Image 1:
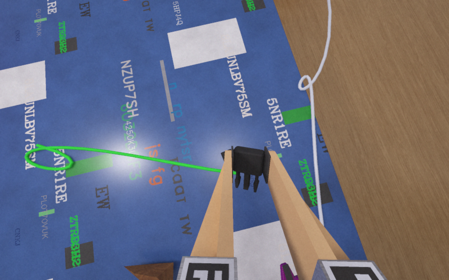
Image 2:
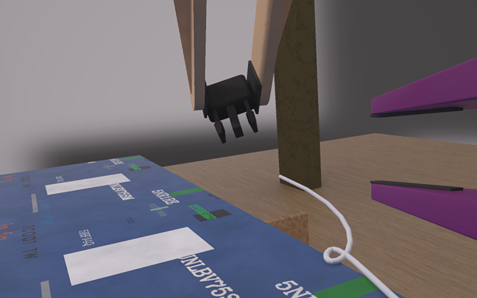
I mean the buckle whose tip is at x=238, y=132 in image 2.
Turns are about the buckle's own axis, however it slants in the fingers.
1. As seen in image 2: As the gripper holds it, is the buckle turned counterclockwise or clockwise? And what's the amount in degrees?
Counterclockwise, 19 degrees
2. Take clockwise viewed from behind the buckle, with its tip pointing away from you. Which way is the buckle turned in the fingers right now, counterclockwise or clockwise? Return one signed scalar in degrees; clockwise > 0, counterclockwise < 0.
19
